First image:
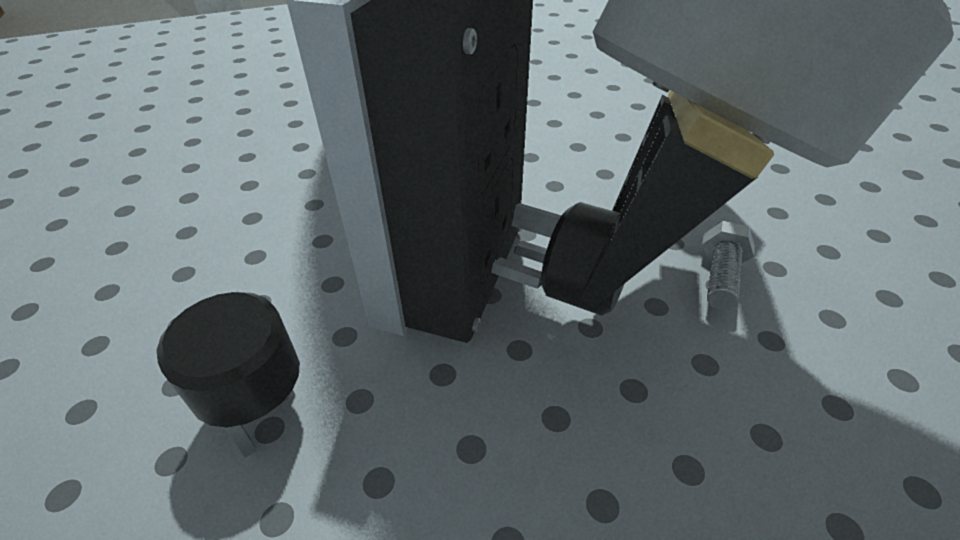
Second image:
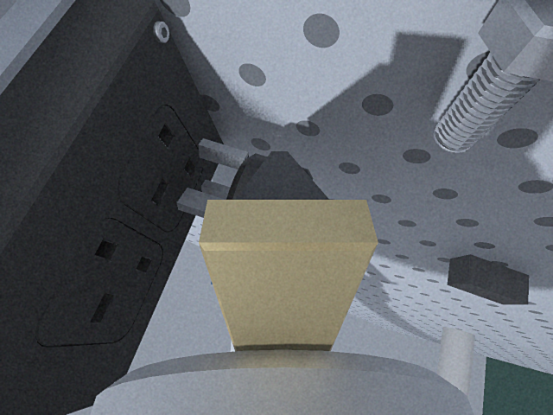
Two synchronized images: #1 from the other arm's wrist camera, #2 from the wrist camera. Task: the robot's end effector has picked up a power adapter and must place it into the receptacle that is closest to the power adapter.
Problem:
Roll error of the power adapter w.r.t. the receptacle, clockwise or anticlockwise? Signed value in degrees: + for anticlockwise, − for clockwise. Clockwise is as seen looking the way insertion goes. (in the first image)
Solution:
-20
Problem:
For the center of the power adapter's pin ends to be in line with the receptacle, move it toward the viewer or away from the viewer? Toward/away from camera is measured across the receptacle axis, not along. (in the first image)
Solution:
away
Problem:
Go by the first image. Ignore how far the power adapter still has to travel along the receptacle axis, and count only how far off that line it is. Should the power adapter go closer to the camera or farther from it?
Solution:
Farther
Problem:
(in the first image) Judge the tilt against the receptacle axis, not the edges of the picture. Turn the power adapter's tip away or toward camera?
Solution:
toward
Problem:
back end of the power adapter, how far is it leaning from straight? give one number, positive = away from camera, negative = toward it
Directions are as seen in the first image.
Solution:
-7°
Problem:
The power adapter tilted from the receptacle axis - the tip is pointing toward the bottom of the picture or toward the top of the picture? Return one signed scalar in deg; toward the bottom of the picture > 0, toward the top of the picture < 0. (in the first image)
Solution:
-6
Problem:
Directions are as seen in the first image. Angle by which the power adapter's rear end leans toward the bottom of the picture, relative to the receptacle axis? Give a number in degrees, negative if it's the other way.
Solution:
6
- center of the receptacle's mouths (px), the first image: (497, 221)
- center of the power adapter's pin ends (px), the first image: (510, 232)
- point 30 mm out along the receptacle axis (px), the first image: (574, 236)
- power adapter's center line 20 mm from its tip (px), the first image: (560, 248)
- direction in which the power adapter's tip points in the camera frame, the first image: [-0.88, -0.31, 0.35]
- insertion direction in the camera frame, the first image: [-0.95, -0.21, 0.24]
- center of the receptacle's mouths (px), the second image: (169, 174)
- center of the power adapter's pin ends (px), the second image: (190, 184)
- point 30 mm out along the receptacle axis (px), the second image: (242, 192)
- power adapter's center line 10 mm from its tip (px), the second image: (215, 192)
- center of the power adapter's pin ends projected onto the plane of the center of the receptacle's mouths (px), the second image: (175, 180)
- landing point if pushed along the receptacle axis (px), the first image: (493, 229)
